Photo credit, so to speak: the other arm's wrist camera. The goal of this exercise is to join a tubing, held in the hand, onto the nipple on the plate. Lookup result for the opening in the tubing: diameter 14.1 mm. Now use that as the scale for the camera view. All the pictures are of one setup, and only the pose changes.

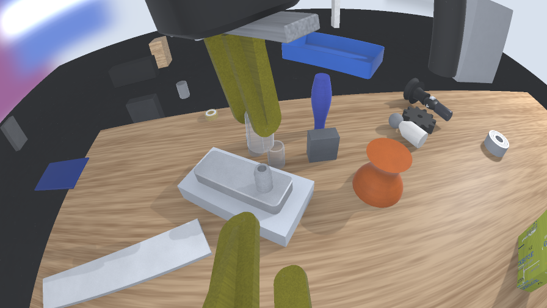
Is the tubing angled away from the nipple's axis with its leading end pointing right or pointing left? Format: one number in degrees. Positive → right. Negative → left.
-2.8

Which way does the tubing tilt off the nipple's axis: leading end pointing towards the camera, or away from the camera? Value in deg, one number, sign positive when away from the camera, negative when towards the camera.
4.3

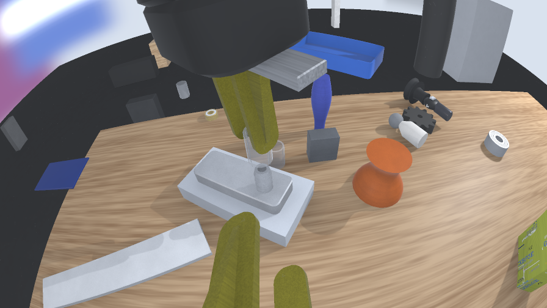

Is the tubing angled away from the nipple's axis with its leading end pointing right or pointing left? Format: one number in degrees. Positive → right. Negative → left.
0.0

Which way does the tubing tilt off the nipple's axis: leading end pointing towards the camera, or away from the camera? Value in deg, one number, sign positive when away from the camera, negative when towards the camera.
0.0

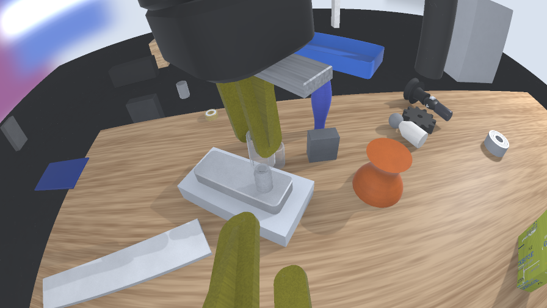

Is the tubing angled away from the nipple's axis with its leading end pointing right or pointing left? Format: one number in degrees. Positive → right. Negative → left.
-0.8

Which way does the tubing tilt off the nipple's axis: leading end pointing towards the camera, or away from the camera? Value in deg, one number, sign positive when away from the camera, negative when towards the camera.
0.2

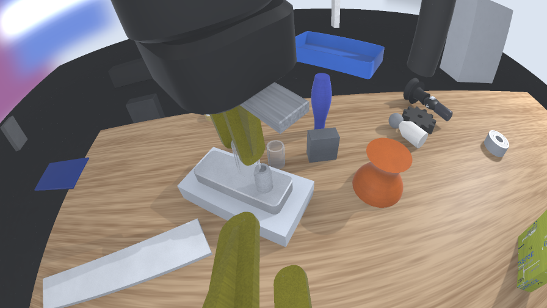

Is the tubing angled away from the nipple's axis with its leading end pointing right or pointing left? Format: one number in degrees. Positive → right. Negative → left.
0.0

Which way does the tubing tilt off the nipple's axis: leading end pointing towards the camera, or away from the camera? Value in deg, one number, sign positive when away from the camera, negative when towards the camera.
0.0

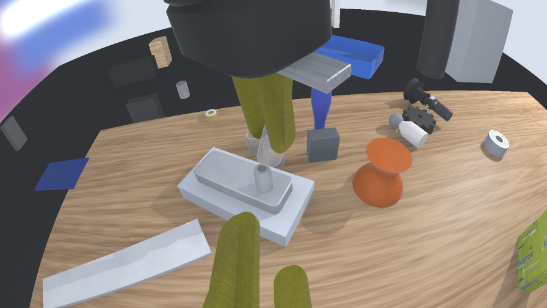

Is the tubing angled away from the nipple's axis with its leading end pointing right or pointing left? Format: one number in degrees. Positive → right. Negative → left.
-17.4

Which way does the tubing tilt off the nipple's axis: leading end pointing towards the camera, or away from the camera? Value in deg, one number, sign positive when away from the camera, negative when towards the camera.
-3.6

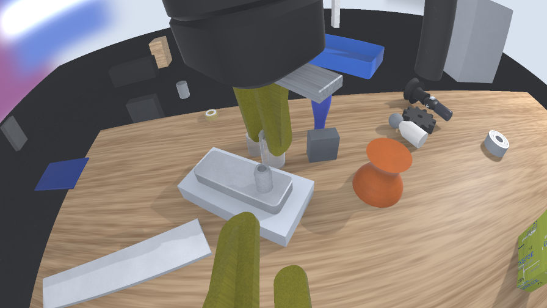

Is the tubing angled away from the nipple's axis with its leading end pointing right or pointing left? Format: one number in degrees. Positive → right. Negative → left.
0.0

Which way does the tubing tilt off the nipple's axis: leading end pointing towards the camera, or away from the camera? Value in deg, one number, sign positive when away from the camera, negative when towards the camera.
0.0

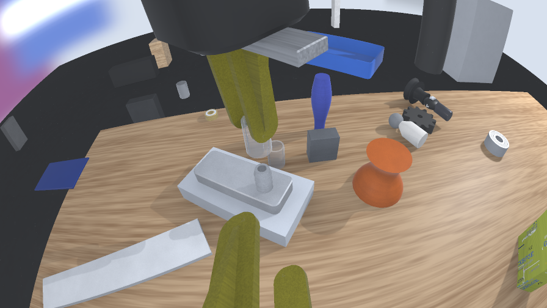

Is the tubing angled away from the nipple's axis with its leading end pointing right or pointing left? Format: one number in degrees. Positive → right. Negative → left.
0.0

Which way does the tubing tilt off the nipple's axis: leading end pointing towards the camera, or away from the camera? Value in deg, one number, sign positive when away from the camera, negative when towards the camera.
0.0

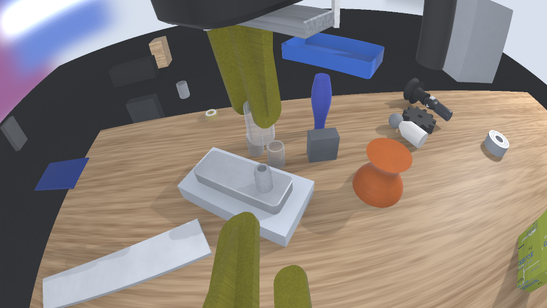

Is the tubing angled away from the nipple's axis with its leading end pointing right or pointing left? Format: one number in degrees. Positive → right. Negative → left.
0.0

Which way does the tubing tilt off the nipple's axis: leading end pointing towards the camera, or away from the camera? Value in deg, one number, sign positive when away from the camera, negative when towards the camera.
0.0
